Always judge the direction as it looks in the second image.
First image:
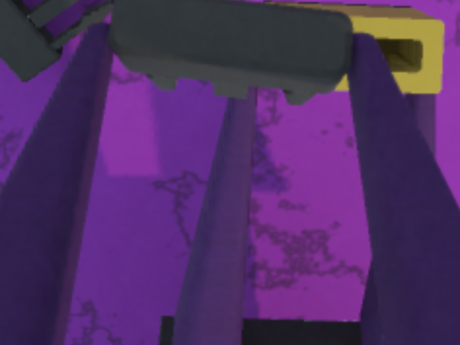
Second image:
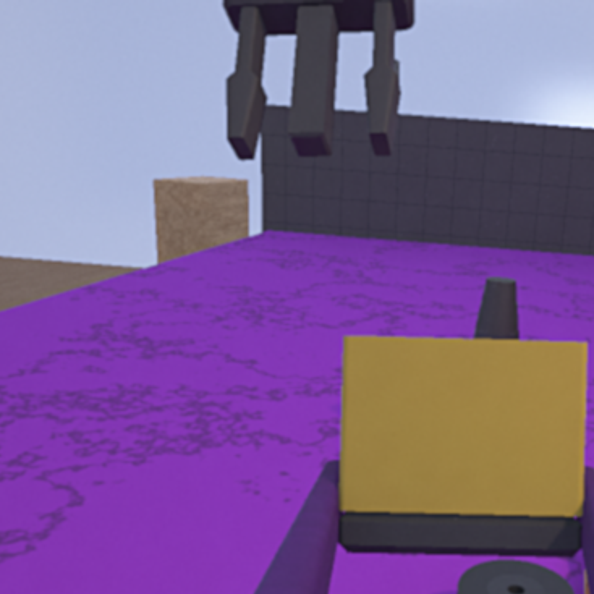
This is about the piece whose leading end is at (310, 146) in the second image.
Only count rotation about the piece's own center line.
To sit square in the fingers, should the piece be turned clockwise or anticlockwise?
clockwise
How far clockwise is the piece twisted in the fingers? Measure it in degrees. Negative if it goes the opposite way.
-5
